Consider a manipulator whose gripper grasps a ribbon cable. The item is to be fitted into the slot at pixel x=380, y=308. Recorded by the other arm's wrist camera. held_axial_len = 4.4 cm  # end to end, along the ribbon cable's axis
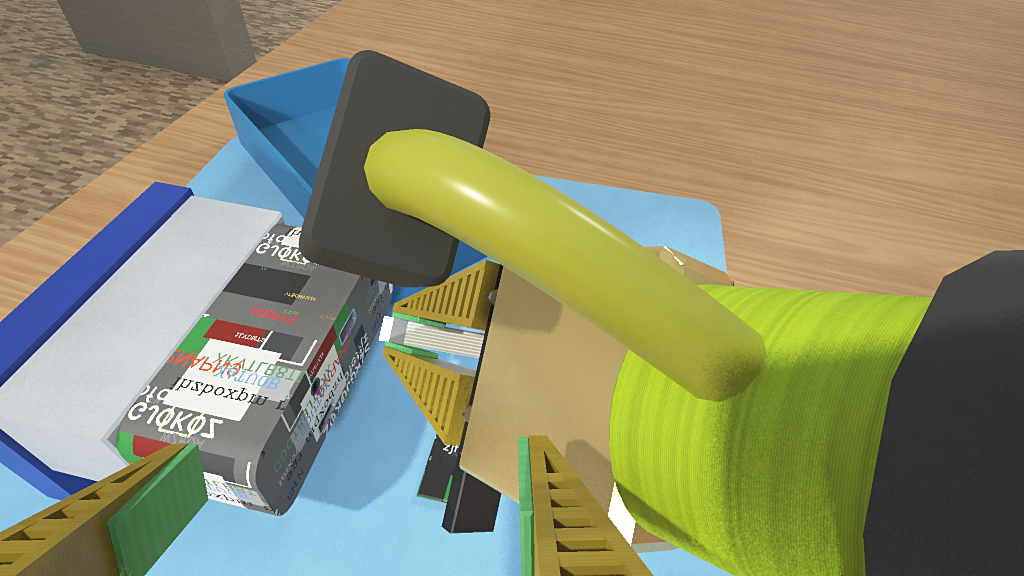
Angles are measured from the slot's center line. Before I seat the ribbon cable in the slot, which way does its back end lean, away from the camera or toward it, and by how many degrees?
Away from the camera, by 3 degrees.

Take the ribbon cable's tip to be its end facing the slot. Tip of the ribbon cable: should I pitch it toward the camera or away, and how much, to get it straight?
Away, 3°

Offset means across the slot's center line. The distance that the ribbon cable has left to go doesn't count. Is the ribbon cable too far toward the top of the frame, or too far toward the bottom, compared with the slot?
Too far toward the bottom

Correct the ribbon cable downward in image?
No

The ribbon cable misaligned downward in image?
Yes

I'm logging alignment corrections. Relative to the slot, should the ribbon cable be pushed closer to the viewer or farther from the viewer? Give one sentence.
It should be pushed farther from the viewer.

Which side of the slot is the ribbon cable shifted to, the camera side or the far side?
The camera side, 22.1 mm.

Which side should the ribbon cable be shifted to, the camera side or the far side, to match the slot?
The far side, 22.1 mm.
